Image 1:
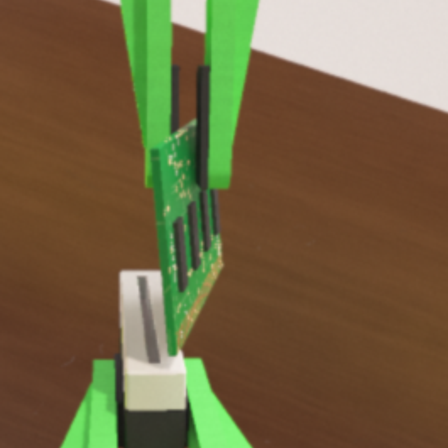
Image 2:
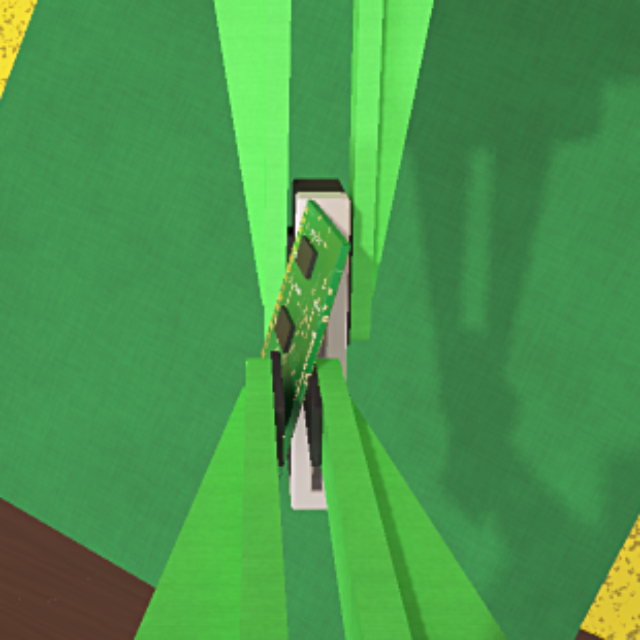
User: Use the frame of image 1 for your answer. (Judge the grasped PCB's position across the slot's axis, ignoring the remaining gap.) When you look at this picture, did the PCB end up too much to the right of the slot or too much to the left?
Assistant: right

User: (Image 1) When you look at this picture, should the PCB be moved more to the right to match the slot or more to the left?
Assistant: left

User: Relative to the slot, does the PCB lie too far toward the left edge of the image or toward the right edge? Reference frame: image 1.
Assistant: It lies too far toward the right edge.

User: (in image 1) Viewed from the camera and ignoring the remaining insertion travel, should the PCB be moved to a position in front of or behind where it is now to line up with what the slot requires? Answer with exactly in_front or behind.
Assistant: behind

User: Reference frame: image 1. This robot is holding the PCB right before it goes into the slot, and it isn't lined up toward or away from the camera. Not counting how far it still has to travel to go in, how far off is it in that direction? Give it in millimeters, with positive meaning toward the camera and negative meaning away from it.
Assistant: +5.1 mm

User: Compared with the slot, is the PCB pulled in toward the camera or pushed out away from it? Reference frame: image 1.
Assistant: Pulled in

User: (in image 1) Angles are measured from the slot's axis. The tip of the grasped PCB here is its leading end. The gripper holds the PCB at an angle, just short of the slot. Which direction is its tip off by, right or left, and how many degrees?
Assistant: Right, 6 degrees
